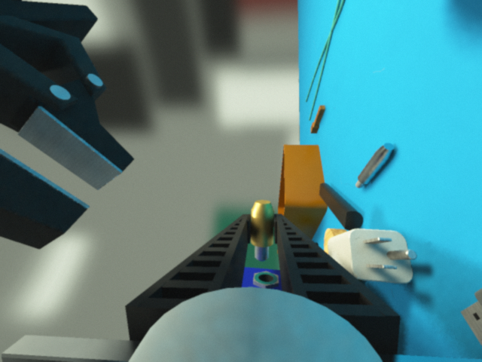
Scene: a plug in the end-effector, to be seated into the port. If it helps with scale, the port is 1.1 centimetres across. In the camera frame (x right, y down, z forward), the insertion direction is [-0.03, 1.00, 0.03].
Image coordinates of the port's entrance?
[265, 277]

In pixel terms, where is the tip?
[261, 258]

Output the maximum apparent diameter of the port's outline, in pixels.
15

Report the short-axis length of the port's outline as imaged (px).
8

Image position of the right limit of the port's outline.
[273, 278]

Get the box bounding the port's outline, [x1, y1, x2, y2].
[258, 274, 273, 282]

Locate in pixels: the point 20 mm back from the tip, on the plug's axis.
[262, 234]

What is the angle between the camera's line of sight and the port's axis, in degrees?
62

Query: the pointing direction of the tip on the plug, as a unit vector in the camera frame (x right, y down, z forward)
[-0.01, 0.99, 0.15]

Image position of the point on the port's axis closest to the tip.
[266, 266]

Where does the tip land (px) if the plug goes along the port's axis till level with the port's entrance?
[261, 269]

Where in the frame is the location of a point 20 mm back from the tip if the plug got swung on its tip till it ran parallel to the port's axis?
[262, 233]

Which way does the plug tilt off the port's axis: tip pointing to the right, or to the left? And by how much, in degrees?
0°

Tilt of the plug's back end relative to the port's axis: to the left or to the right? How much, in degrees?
0°

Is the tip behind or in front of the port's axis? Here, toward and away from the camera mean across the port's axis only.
Behind

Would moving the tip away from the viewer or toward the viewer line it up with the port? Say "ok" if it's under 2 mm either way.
Toward

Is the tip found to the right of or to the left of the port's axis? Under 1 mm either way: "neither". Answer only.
Left

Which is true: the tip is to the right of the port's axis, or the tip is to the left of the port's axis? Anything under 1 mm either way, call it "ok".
Left

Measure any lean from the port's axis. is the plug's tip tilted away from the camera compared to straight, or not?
yes
